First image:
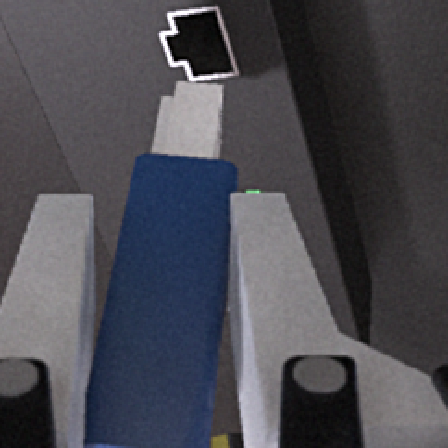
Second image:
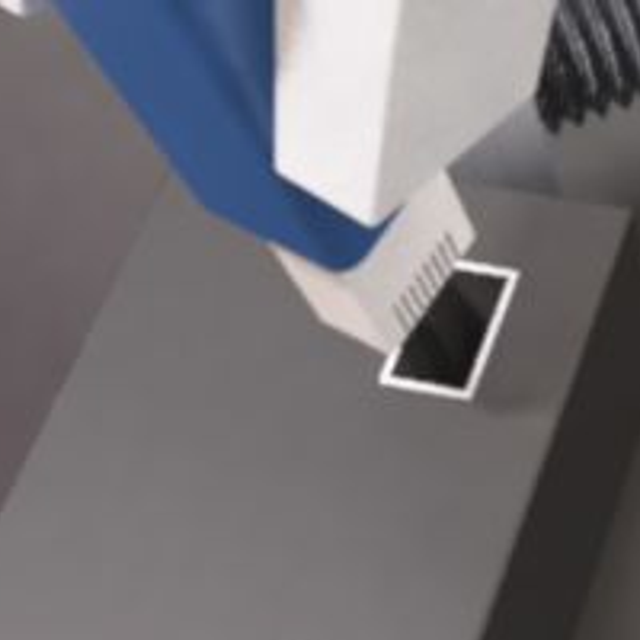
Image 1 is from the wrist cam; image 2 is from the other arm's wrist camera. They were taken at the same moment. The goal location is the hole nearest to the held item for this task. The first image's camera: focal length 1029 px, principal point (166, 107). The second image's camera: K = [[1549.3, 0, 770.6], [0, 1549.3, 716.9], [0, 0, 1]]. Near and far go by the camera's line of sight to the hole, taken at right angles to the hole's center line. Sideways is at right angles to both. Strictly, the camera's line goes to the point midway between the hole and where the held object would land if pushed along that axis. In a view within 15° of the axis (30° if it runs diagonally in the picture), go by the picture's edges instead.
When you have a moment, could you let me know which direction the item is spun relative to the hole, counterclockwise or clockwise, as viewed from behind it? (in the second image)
Clockwise
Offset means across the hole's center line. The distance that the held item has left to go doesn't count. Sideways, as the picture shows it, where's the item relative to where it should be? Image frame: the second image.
Too far left
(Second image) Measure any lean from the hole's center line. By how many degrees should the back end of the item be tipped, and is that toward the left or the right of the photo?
4°, toward the right.
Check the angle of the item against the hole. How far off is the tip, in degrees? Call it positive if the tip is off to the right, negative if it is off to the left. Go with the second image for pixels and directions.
+4°
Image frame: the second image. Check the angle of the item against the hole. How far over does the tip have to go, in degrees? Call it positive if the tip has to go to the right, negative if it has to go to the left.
-4°
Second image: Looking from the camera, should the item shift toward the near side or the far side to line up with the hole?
Far side
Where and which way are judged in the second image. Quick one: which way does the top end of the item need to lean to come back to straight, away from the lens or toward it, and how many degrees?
Away from the lens, 5°
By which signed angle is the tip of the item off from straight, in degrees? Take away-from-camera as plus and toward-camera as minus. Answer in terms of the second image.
+5°
